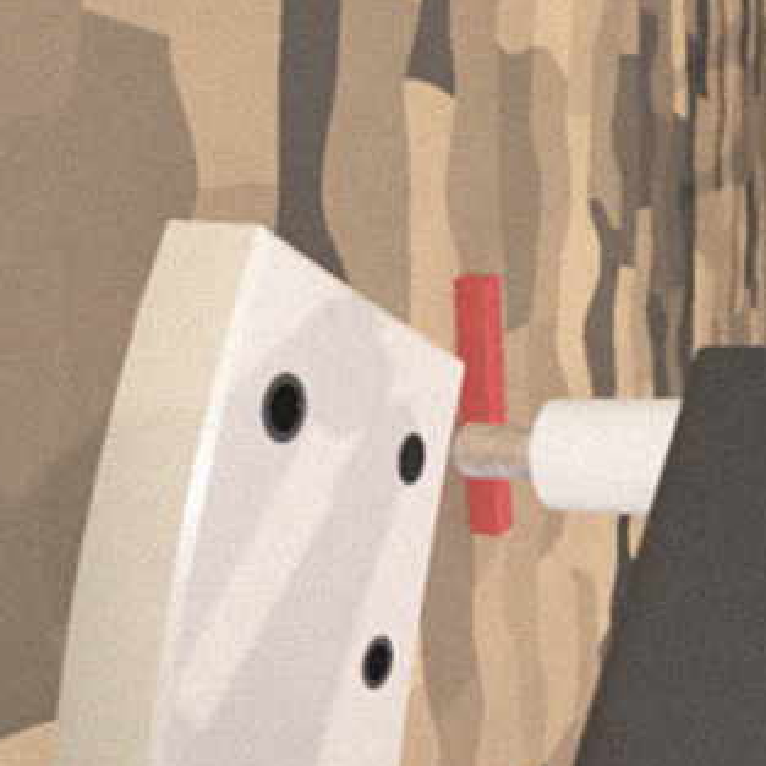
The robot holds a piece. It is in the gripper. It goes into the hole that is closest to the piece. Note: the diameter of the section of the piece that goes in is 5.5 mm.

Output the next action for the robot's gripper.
Swing the piece's back end 4° toward the bottom of the picture and 6° to the far side, pivoting on its tip. Move the piece 1 mm toward the top of the picture and 1 mm to the far side. Then slide it straight in.
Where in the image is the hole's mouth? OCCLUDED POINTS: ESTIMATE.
(284, 408)
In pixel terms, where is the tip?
(463, 449)
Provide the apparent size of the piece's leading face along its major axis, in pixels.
37
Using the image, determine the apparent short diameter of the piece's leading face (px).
21
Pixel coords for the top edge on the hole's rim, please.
(288, 383)
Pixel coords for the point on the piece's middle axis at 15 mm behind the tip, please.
(595, 455)
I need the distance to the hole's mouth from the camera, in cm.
10.6 cm
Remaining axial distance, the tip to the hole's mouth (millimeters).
25 mm
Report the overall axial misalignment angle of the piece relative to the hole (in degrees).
7
